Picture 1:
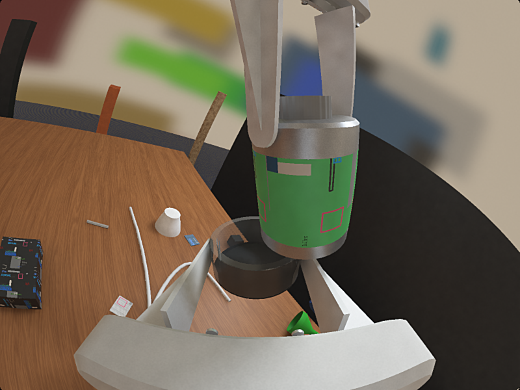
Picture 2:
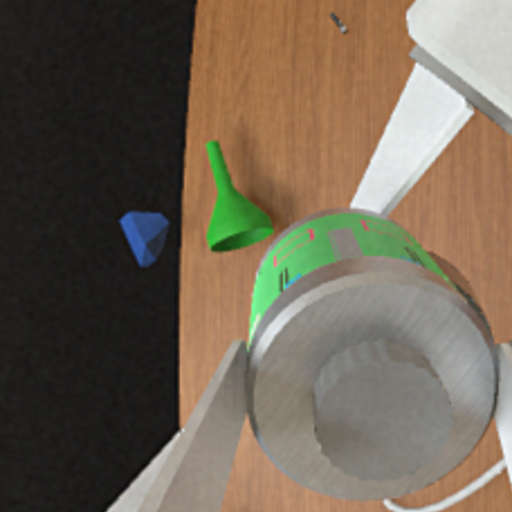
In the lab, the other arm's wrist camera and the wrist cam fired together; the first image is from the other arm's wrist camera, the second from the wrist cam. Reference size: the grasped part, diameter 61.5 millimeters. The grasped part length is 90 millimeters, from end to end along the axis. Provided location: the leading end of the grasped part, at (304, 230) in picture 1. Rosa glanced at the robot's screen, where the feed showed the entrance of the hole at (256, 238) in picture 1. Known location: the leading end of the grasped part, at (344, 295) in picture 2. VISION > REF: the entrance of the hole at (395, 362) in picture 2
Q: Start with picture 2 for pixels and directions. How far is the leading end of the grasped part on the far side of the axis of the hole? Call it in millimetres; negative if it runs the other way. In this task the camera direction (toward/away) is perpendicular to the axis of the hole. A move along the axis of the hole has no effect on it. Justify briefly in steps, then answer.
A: Picture 2: leading end at (344, 295), hole at (395, 362)
Picture 1: leading end at (304, 230), hole at (256, 238)
Let g be the gap along the axis, d the offset away from picture 2's camera, and s the offset to the right in picture 2
s ≈ -18.5 mm
In picture 2 it looks -24.0 mm out along the axis: 0.41 g + 0.91 d + 0.08 s = -24.0
In picture 1 it looks 5.3 mm out along the axis: 0.82 g + 0.46 d - 0.34 s = 5.3
Solving: g = 17.0 mm, d = -32.4 mm
Final answer: -32.4

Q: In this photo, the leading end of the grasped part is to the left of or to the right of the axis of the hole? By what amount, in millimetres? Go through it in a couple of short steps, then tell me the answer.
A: Leading end at (344, 295), hole at (395, 362)
Gap along the axis ≈ 16.9 mm
Pushed straight in, it lands at (346, 280)
Its miss has a component of 50.3 px left
Scale that way ≈ 2.71 px/mm
Offset = 50.3 / 2.71 = 18.6 mm
Final answer: 18.6 mm left

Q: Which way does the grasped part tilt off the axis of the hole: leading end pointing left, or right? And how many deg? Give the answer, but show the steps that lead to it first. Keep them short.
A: Leading end at (344, 295)
50 mm back along its center line: (362, 352)
If it were straight, that would be at (336, 353)
The difference has a component of 25.3 px right
At about 3.69 px/mm, that's 25.3 / 3.69 = 6.9 mm
Its rear end leans asin(6.9 / 50) = 8° that way, so its leading end points left
Final answer: 8 degrees left

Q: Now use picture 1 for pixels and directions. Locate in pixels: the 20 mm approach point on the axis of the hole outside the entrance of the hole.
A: (256, 216)

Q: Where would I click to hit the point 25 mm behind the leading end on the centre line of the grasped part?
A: (305, 200)

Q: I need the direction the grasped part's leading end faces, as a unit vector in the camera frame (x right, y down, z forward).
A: [0.09, 0.89, 0.46]

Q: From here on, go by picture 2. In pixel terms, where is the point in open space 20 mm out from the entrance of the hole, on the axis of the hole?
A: (397, 385)

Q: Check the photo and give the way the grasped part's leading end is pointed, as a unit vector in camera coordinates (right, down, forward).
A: [-0.15, -0.18, 0.97]

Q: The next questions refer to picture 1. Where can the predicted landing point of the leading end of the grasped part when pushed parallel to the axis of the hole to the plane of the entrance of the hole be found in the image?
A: (301, 249)

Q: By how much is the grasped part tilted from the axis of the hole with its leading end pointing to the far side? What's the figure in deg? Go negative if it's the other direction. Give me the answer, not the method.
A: +6

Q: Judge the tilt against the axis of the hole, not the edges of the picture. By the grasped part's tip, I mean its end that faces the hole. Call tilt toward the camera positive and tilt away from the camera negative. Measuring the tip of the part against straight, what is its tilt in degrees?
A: -6°

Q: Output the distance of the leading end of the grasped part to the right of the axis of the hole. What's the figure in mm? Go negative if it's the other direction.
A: +35.9
